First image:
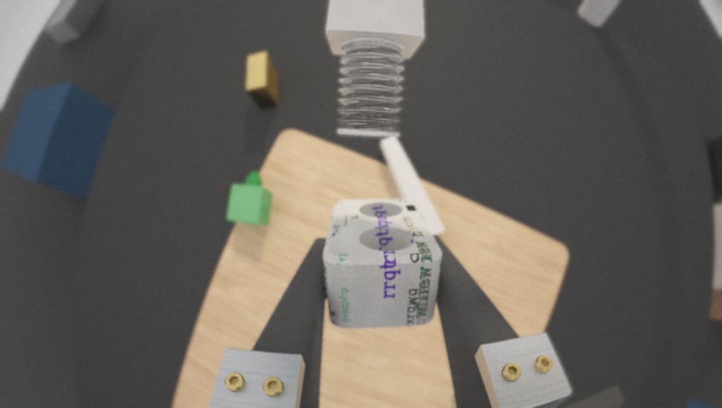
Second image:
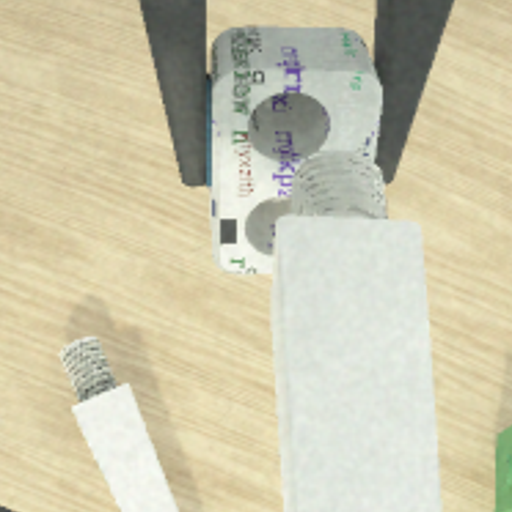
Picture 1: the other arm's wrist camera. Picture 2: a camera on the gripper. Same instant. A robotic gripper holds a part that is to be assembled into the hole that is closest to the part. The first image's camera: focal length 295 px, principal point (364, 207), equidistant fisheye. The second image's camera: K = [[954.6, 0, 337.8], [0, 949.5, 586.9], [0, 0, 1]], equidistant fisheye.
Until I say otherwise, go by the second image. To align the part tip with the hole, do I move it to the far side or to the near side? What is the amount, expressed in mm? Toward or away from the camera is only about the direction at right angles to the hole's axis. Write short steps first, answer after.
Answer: The second image: tip at (336, 183), hole at (288, 127)
The first image: tip at (368, 135), hole at (386, 238)
Let g be the gap along the axis, d the offset away from the second image's camera, and s the offset to the right in the second image
s ≈ 6.5 mm
In the second image it looks 11.0 mm out along the axis: 0.49 g + 0.87 d - 0.03 s = 11.0
In the first image it looks 24.9 mm out along the axis: 0.9 g + 0.41 d - 0.14 s = 24.9
Solving: g = 30.7 mm, d = -4.4 mm
Answer: far side, 4.4 mm
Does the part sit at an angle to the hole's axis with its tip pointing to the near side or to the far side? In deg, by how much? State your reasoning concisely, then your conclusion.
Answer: Tip at (336, 183)
50 mm back along its center line: (352, 404)
If it were straight, that would be at (381, 384)
The difference has a component of 16.0 px to the far side
At about 5.12 px/mm, that's 16.0 / 5.12 = 3.1 mm
Its tail end leans asin(3.1 / 50) = 4° that way, so its tip points to the near side
Answer: near side, 4 degrees
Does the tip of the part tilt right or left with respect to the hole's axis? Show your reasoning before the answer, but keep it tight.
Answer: Tip at (336, 183)
50 mm back along its center line: (352, 404)
If it were straight, that would be at (381, 384)
The difference has a component of 32.5 px left
At about 7.45 px/mm, that's 32.5 / 7.45 = 4.4 mm
Its tail end leans asin(4.4 / 50) = 5° that way, so its tip points right
Answer: right
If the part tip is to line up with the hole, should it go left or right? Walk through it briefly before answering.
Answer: Tip at (336, 183), hole at (288, 127)
Gap along the axis ≈ 30.5 mm
Pushed straight in, it lands at (317, 103)
Its miss has a component of 33.3 px right
Scale that way ≈ 5.13 px/mm
Offset = 33.3 / 5.13 = 6.5 mm
Answer: left
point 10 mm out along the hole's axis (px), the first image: (387, 206)
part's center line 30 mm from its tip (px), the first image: (374, 19)
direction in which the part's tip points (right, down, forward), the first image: [-0.05, 0.97, 0.25]
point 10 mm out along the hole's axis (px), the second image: (293, 152)
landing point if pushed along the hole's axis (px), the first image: (369, 247)
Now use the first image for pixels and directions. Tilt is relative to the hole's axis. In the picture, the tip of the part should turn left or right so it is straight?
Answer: right
